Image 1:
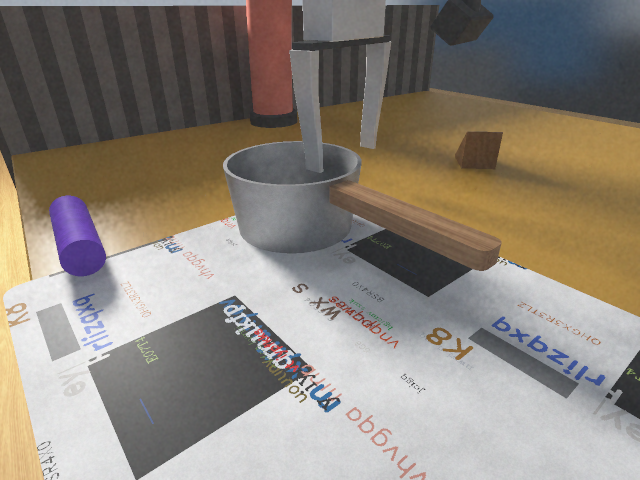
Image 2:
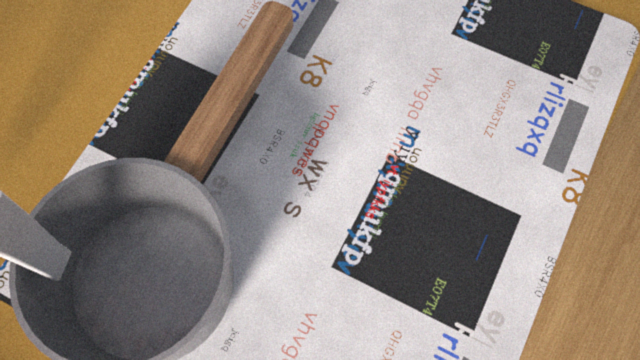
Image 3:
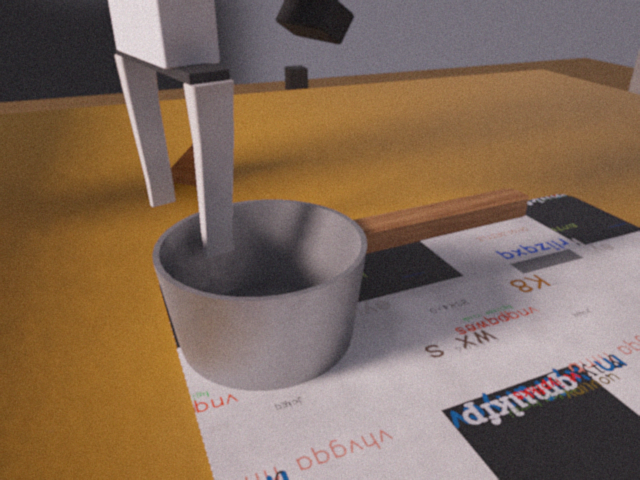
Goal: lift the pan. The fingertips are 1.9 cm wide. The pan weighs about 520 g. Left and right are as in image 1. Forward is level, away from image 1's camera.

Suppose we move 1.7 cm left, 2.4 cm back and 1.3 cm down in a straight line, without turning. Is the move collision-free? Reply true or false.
true
